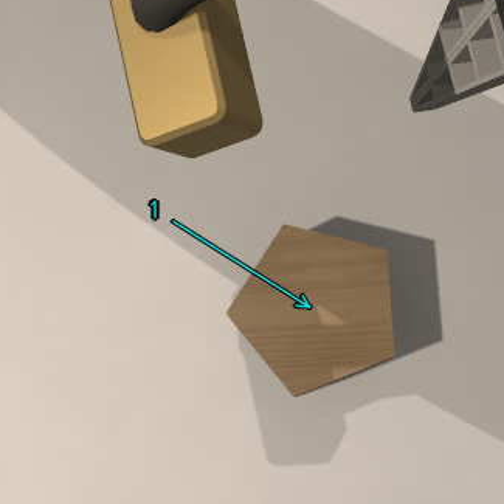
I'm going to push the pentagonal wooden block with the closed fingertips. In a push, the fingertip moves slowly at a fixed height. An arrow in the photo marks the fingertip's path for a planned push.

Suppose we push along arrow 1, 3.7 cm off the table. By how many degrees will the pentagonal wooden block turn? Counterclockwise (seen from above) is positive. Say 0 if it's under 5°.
0
